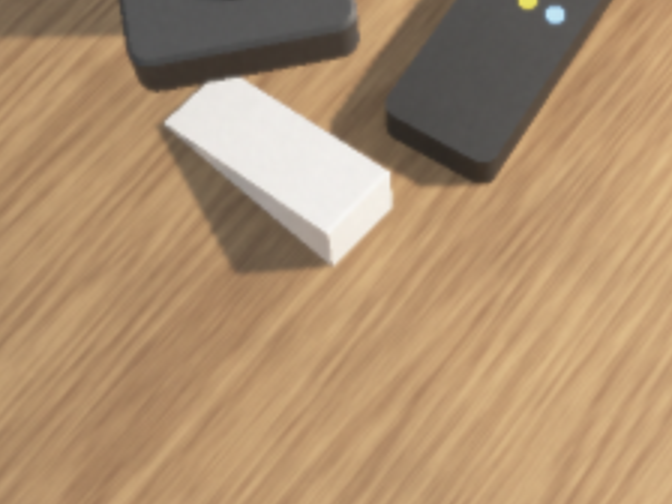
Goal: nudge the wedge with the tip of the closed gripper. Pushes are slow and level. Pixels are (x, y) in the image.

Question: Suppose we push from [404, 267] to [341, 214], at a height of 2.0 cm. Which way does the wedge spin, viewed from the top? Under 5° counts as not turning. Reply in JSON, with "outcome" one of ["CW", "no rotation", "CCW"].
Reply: {"outcome": "no rotation"}
